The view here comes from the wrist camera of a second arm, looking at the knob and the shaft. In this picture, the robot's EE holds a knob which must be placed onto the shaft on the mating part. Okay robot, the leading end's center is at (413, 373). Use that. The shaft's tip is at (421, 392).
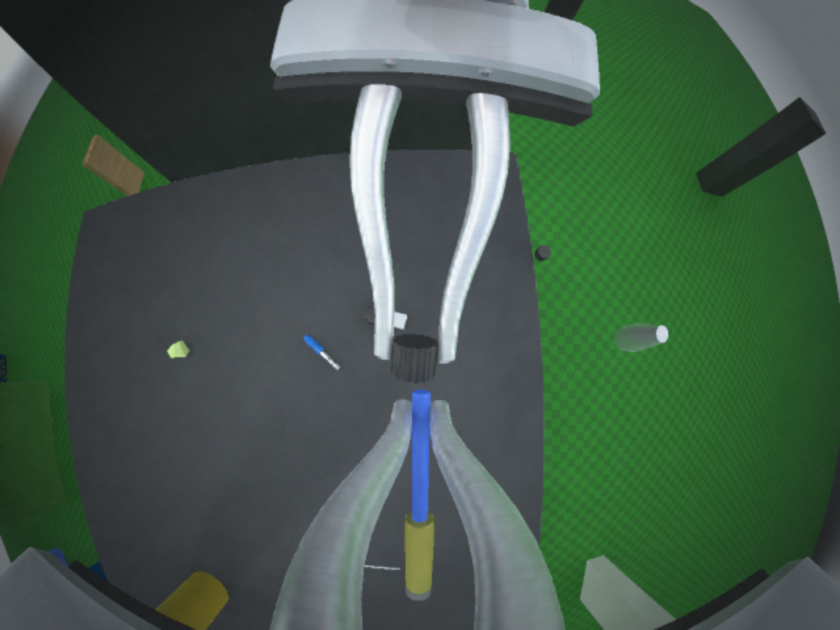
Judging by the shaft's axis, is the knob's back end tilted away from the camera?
no

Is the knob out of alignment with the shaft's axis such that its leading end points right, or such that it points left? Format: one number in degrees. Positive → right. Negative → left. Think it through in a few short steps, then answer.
Leading end at (413, 373)
10 mm back along its center line: (414, 351)
If it were straight, that would be at (413, 350)
The difference has a component of 1.6 px right
At about 2.42 px/mm, that's 1.6 / 2.42 = 0.7 mm
Its back end leans asin(0.7 / 10) = 4° that way, so its leading end points left
Final answer: -4

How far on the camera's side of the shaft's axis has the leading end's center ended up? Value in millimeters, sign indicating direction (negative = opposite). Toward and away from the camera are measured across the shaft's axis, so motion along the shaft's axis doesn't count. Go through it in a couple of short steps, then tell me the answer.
Leading end at (413, 373), shaft at (421, 392)
Gap along the axis ≈ 2.4 mm
Pushed straight on, it lands at (413, 378)
Its miss has a component of 13.0 px away from the camera
Scale that way ≈ 0.81 px/mm
Offset = 13.0 / 0.81 = 16.0 mm
Final answer: -16.0
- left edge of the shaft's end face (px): (414, 391)
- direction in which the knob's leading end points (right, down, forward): [-0.07, 0.97, 0.25]
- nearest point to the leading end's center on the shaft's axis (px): (421, 385)
